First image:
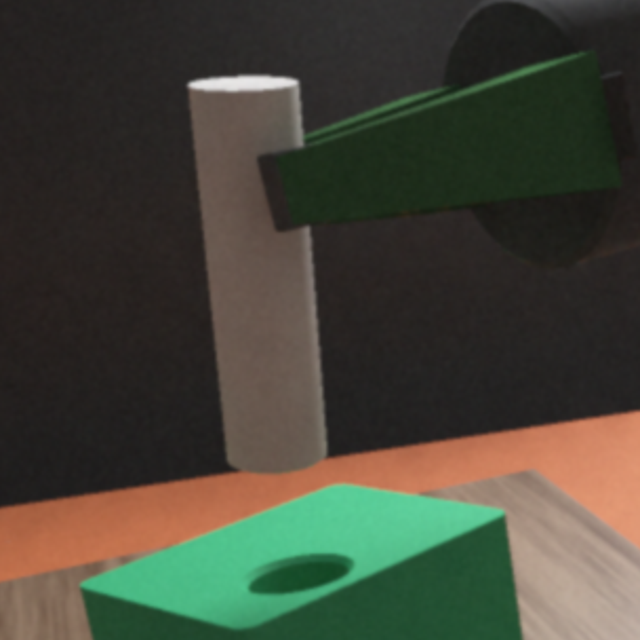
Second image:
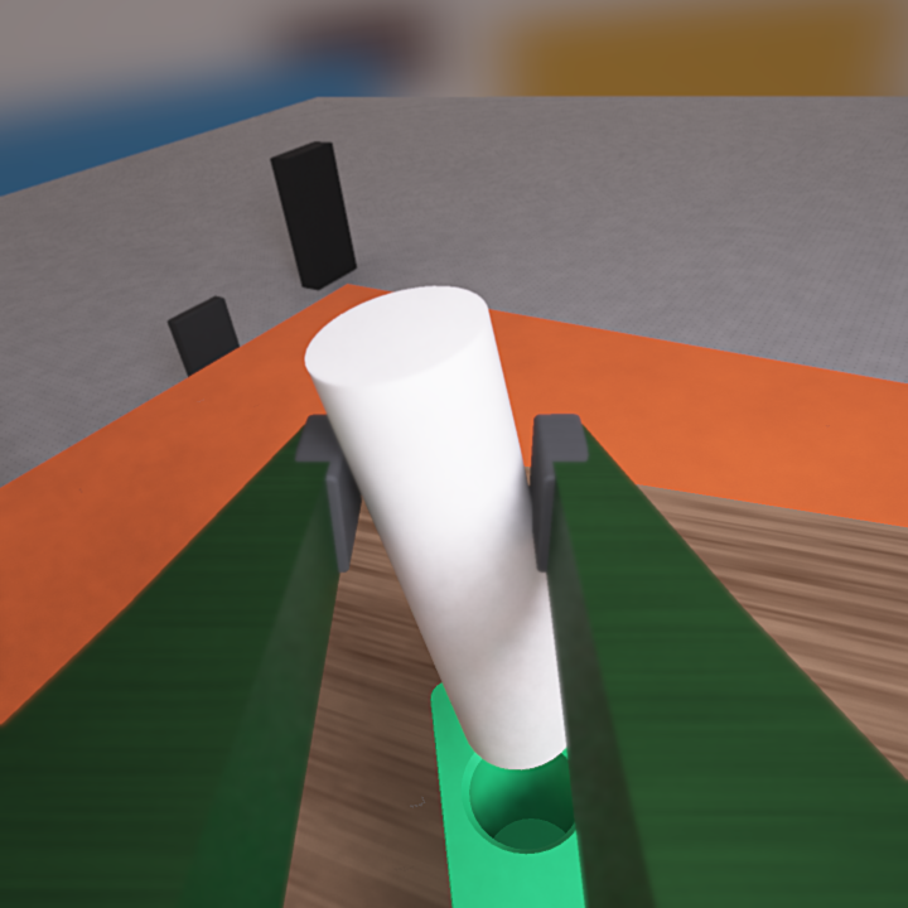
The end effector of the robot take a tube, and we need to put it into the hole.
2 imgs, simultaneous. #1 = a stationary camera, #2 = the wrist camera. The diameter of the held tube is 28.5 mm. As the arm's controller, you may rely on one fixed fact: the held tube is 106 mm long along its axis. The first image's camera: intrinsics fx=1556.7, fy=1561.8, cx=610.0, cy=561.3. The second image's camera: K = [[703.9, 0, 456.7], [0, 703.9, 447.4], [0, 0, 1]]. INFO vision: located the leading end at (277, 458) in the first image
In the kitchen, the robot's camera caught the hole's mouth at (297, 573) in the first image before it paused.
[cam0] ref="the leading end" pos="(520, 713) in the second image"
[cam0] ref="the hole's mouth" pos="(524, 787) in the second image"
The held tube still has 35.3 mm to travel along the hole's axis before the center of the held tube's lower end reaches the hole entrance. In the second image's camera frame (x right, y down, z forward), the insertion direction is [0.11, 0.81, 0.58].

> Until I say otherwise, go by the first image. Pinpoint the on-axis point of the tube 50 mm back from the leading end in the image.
(262, 290)
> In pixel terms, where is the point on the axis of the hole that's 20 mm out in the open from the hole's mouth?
(285, 510)
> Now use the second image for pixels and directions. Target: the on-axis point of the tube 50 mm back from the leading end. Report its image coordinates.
(475, 576)
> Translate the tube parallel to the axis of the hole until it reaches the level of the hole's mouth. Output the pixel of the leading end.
(528, 790)
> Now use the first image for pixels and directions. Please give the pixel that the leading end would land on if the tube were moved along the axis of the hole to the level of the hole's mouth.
(299, 571)
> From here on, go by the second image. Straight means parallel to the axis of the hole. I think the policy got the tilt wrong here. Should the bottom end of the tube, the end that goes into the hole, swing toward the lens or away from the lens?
toward
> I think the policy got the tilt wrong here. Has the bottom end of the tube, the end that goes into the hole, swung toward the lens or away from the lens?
away
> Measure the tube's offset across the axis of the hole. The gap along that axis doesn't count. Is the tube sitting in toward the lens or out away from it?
in
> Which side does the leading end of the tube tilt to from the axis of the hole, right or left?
Right
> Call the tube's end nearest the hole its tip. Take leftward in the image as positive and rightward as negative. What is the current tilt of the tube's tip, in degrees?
-7.3°
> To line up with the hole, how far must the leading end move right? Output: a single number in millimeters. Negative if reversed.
-0.8
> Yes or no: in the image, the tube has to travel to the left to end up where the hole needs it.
Yes
